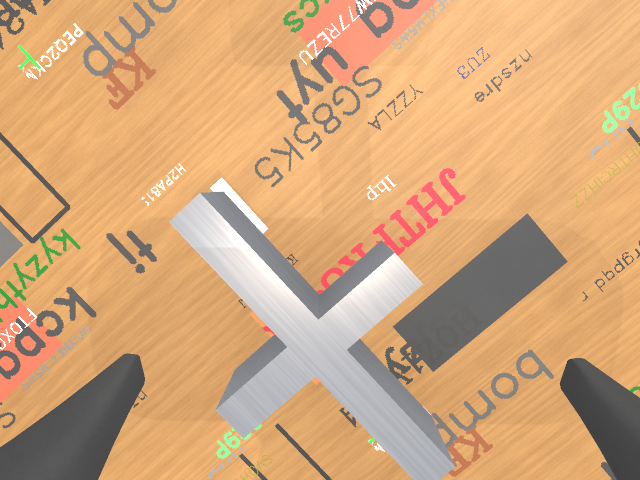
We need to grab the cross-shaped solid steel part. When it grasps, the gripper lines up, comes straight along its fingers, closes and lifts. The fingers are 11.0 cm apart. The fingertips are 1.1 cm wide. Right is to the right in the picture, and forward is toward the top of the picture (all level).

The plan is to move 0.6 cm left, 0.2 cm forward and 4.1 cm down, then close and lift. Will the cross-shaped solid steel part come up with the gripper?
Yes.

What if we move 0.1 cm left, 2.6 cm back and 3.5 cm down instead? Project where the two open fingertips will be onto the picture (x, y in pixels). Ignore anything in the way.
(185, 396) and (499, 399)
